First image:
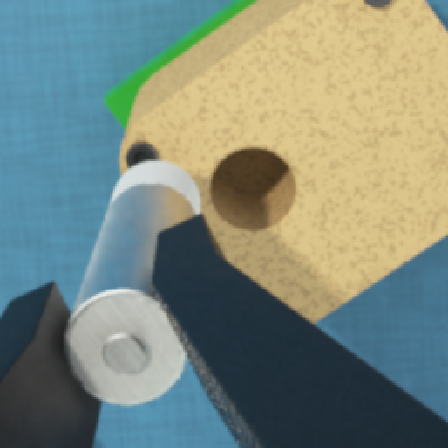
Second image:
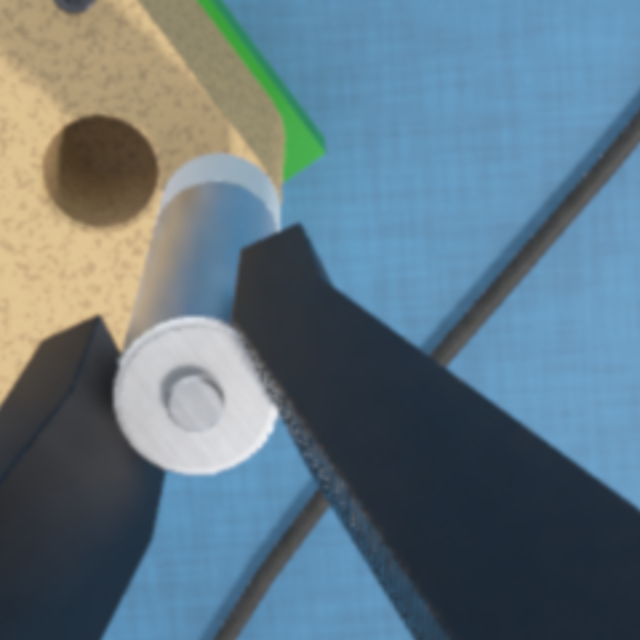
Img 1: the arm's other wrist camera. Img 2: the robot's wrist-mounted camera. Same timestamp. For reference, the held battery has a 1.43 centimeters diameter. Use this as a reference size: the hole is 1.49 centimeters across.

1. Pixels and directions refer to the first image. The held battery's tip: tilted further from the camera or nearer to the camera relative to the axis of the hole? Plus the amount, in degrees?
0.6 degrees nearer
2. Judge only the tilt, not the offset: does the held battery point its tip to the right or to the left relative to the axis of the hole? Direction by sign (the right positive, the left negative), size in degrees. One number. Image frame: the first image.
+1.3
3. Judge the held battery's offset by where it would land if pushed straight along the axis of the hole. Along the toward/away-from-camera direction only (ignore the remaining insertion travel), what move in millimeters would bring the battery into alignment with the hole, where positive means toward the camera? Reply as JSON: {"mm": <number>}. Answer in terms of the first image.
{"mm": -1.2}
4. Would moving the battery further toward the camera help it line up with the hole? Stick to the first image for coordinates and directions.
No
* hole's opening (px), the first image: [253, 190]
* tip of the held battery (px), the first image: [156, 202]
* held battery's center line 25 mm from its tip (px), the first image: [143, 263]
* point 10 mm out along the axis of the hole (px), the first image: [255, 210]
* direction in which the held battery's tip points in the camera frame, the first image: [0.04, -0.17, 0.98]
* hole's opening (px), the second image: [99, 172]
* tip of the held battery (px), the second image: [220, 210]
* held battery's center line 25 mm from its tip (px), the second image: [210, 288]
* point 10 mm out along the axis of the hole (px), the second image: [87, 198]
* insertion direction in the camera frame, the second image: [0.01, -0.17, 0.99]
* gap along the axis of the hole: 10.2 mm
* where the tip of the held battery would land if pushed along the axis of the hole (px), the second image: [225, 183]
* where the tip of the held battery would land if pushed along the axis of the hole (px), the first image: [159, 182]
